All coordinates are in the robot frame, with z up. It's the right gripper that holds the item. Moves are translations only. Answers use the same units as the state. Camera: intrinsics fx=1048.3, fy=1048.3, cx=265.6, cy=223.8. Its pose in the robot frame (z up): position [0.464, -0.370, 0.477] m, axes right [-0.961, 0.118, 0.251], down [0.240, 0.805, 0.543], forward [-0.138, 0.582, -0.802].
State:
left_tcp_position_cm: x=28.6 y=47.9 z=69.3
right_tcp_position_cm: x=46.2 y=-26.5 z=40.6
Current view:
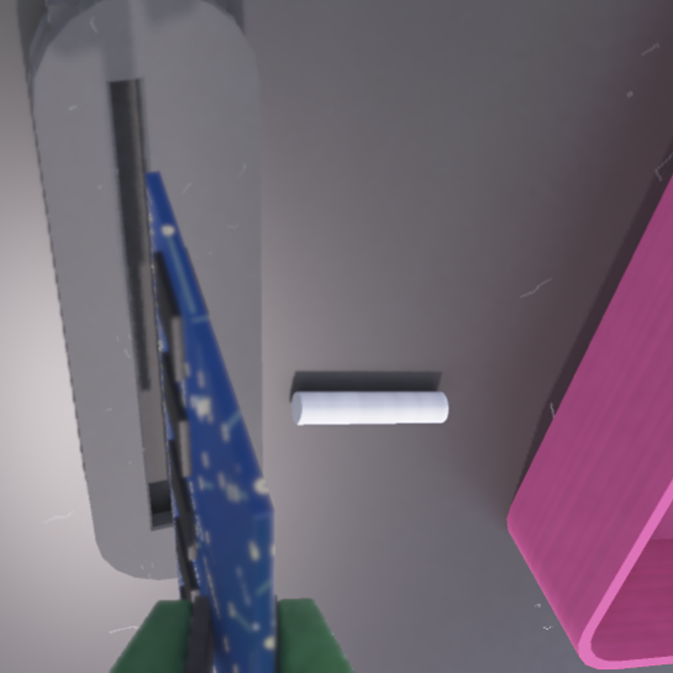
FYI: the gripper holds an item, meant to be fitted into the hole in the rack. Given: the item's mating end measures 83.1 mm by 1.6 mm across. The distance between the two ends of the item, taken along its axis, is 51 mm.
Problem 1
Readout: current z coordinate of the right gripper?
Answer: 40.6
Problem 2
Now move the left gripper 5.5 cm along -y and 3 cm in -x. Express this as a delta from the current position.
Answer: x=-3.0 y=-5.5 z=0.0
